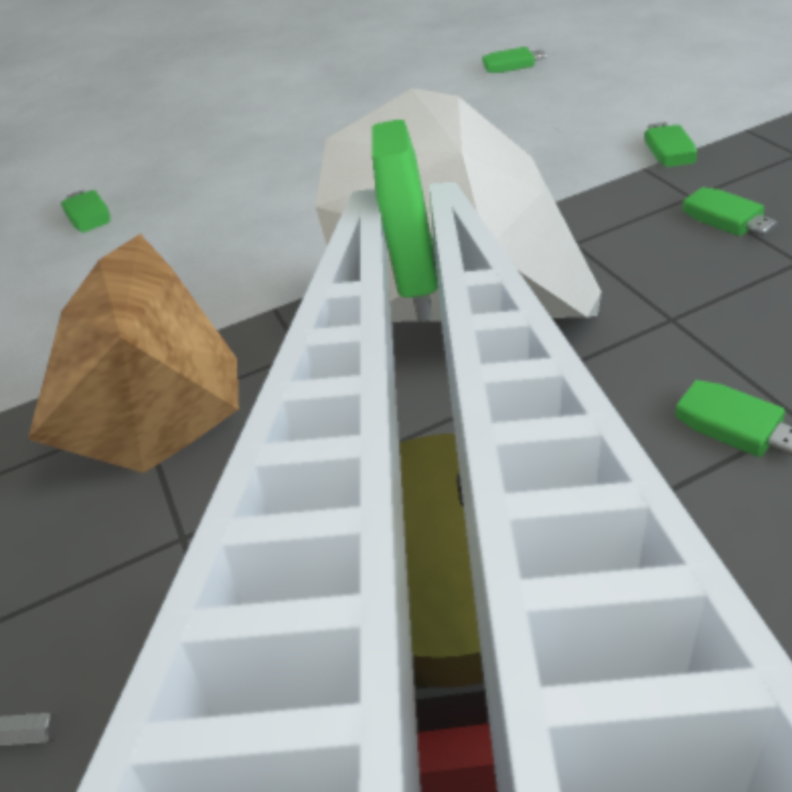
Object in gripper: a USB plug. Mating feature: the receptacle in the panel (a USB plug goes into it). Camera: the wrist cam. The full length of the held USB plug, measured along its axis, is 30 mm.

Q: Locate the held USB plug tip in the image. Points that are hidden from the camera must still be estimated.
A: (424, 307)
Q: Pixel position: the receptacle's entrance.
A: (465, 489)
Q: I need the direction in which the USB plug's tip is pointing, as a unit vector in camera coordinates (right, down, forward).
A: [0.17, 0.83, 0.53]
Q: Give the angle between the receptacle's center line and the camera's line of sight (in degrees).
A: 40.9°
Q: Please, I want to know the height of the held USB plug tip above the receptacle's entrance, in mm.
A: 39 mm
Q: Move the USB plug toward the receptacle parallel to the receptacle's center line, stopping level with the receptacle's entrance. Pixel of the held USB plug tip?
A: (448, 474)
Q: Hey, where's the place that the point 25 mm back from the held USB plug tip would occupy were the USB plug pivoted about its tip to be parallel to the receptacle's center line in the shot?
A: (404, 170)
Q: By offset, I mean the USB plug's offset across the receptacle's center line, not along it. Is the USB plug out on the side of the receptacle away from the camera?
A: Yes
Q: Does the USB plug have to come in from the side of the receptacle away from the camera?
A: Yes
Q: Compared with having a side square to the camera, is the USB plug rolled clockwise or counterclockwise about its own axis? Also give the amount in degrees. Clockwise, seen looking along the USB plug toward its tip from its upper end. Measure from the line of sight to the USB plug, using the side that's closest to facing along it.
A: clockwise, 3.5°
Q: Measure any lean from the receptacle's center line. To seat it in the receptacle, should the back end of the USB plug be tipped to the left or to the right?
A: right
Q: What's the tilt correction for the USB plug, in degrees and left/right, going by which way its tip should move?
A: 2.9° left
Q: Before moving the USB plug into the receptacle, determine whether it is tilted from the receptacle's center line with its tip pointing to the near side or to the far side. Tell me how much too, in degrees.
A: near side, 2.9°
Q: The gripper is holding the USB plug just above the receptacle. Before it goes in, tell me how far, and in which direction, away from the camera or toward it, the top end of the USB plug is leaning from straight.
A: 2.9 degrees, away from the camera
